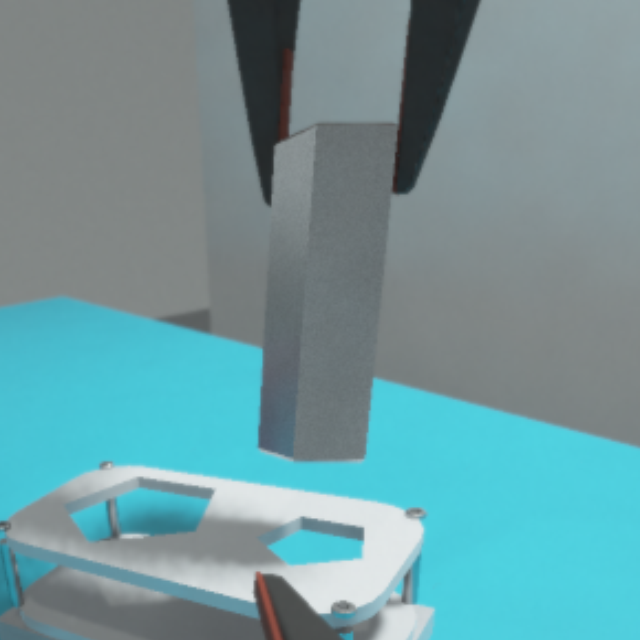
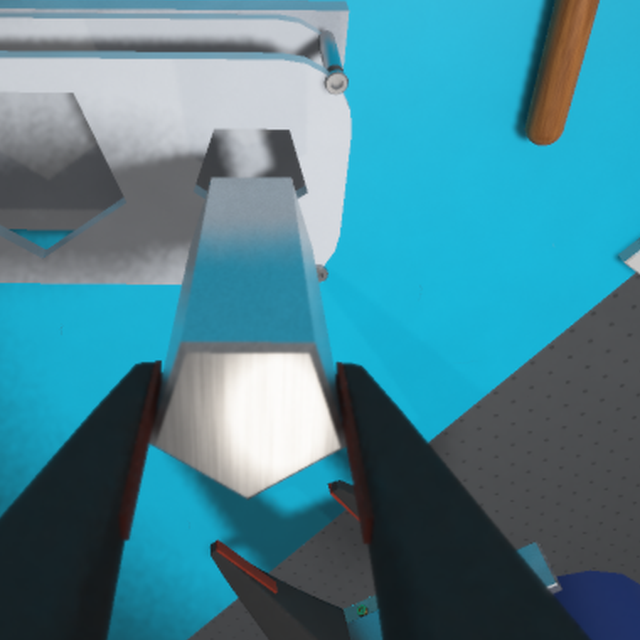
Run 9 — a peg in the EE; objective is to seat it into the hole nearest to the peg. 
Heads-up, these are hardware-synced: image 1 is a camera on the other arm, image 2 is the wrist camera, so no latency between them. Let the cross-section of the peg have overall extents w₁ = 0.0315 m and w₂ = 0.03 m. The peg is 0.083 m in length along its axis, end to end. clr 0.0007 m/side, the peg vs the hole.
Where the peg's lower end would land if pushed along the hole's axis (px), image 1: [314, 539]
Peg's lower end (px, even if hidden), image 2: [251, 227]
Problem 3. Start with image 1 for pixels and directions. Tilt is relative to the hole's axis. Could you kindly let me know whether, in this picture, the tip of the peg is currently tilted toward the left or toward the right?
The tip is tilted toward the left.
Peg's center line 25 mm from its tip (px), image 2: [250, 267]
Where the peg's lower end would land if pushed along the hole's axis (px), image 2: [250, 174]
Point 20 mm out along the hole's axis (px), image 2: [251, 213]
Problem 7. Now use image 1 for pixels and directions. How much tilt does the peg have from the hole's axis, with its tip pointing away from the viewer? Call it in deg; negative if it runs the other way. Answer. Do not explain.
-12
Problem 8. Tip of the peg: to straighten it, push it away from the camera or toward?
Away
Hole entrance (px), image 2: [250, 175]
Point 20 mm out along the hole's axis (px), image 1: [314, 479]
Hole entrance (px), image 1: [314, 540]
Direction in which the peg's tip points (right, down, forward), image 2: [0.03, -0.47, 0.88]
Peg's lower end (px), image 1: [315, 454]
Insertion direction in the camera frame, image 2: [0.01, -0.65, 0.76]
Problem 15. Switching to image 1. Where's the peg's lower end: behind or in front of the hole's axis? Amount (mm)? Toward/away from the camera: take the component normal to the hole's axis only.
0.4 mm behind
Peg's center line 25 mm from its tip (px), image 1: [322, 365]
